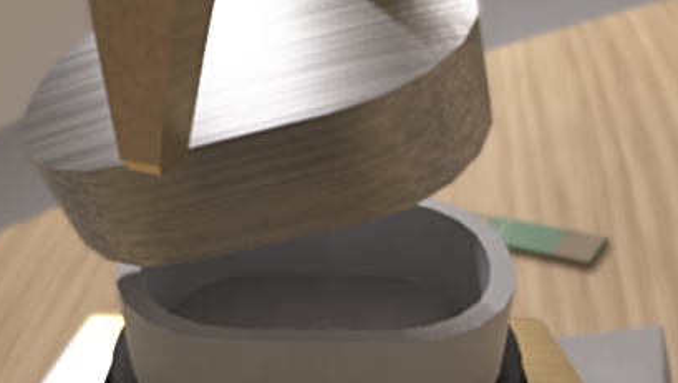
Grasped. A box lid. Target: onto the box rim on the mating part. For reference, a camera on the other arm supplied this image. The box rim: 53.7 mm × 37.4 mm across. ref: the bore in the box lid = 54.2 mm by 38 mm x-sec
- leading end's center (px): (272, 137)
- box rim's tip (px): (315, 254)
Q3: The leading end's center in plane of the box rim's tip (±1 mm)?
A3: no
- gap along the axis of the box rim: 15.3 mm
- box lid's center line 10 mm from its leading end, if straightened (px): (270, 64)
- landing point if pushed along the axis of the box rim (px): (276, 237)
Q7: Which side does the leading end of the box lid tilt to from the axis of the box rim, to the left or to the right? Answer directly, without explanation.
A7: right
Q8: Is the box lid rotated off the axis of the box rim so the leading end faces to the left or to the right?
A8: right
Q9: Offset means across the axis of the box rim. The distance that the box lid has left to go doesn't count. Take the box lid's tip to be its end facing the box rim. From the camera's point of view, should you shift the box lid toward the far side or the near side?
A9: The near side
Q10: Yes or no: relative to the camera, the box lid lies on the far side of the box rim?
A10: Yes
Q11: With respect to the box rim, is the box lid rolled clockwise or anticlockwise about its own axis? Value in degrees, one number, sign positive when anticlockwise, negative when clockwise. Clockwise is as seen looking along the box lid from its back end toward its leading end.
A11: +2
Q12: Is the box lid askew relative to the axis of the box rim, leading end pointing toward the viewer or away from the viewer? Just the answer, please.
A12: away
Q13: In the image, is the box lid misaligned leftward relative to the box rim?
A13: Yes
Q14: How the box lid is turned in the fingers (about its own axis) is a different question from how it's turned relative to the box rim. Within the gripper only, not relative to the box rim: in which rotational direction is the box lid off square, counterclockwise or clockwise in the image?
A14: Counterclockwise
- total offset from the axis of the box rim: 7.2 mm
